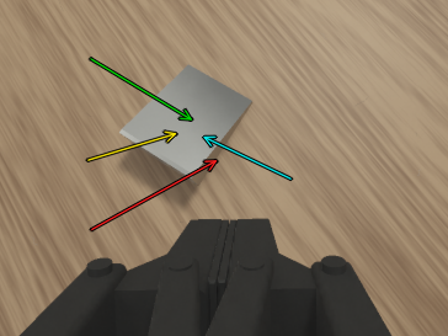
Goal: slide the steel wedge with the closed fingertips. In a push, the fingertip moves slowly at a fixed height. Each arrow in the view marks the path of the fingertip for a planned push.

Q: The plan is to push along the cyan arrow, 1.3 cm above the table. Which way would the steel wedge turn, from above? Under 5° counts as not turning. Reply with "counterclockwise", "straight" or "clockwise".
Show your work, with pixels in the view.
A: The push goes from [290, 178] to [204, 137].
In the view, it goes mostly left.
The center of mass is at [183, 129].
The push's line passes through the center of mass.
Pushing left, through the center of mass, slides it with almost no turn.
Answer: straight
